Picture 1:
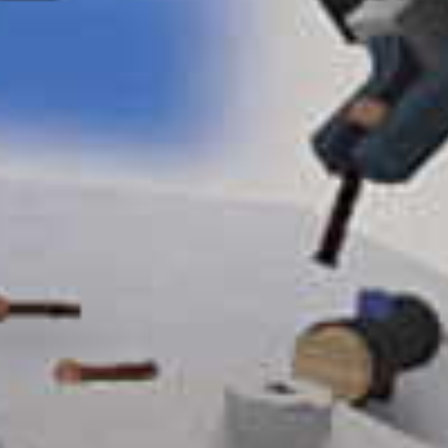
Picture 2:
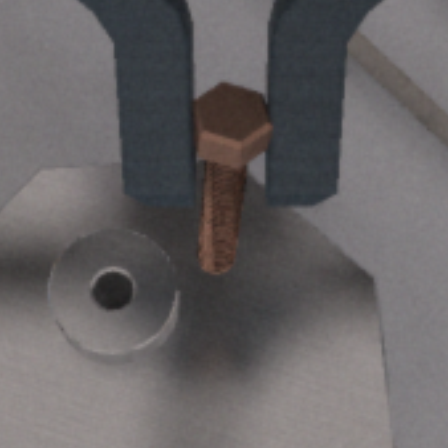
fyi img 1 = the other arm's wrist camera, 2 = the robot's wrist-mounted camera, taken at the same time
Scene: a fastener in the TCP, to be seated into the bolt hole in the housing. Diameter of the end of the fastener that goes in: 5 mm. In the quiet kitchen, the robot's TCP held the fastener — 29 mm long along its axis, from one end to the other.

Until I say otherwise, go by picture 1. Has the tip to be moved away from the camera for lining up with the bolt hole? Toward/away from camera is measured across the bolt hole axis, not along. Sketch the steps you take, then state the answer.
Picture 1: tip at (323, 265), bolt hole at (280, 388)
Picture 2: tip at (216, 258), bolt hole at (112, 289)
Let g be the gap along the axis, d the offset away from picture 1's camera, and s the offset to the right in picture 1
s ≈ 5.1 mm
In picture 1 it looks 21.7 mm out along the axis: 0.97 g + 0.24 d = 21.7
In picture 2 it looks 14.0 mm across the axis (right is positive): -0.67 d + 0.74 s = 14.0
Solving: g = 26.1 mm, d = -15.3 mm
Final answer: Yes

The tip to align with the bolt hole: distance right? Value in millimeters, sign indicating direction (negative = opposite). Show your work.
Tip at (323, 265), bolt hole at (280, 388)
Gap along the axis ≈ 26.3 mm
Pushed straight in, it lands at (305, 413)
Its miss has a component of 28.1 px right
Scale that way ≈ 5.55 px/mm
Offset = 28.1 / 5.55 = 5.1 mm
Final answer: -5.1

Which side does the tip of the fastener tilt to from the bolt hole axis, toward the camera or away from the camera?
Toward

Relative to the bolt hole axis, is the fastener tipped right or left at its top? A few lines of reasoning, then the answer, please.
Tip at (323, 265)
20 mm back along its center line: (361, 155)
If it were straight, that would be at (337, 149)
The difference has a component of 24.5 px right
At about 5.86 px/mm, that's 24.5 / 5.86 = 4.2 mm
Its top leans asin(4.2 / 20) = 12° that way, so its tip points left
Final answer: Right
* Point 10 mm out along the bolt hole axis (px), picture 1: (286, 336)
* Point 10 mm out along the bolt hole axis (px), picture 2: (107, 270)
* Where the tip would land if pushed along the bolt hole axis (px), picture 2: (212, 311)

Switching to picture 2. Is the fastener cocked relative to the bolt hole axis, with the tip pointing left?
Yes

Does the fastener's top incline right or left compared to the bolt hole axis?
Right
